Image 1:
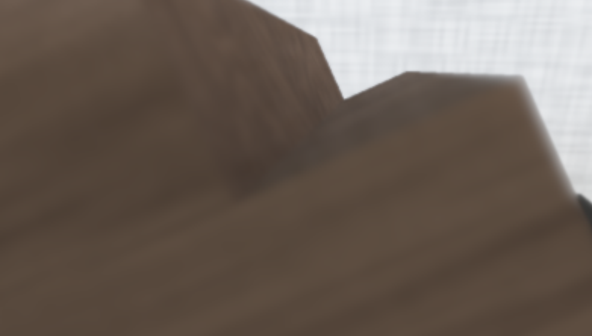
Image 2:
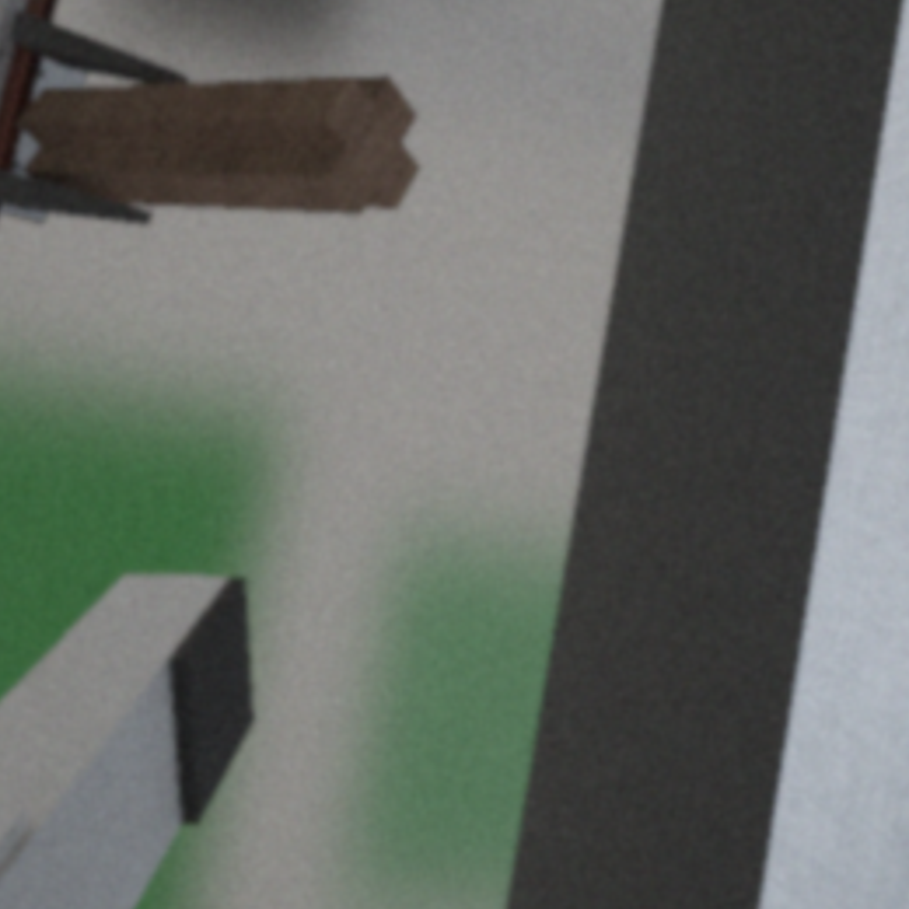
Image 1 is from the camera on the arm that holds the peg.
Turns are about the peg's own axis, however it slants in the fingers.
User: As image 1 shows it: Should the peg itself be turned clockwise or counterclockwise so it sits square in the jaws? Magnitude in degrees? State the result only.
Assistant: clockwise, 24.4 degrees
